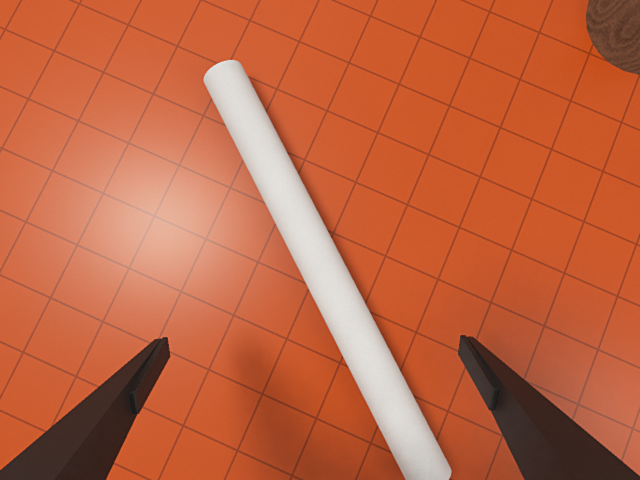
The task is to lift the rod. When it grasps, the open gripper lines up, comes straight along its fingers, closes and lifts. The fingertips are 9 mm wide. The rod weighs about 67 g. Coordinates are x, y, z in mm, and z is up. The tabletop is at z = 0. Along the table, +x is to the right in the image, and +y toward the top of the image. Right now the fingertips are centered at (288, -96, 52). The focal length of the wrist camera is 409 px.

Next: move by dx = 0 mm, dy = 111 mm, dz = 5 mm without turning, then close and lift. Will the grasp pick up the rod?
No

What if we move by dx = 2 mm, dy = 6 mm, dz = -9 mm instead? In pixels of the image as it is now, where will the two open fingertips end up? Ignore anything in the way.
(183, 326) and (455, 324)

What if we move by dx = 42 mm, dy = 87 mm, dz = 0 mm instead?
(284, 121) and (556, 121)
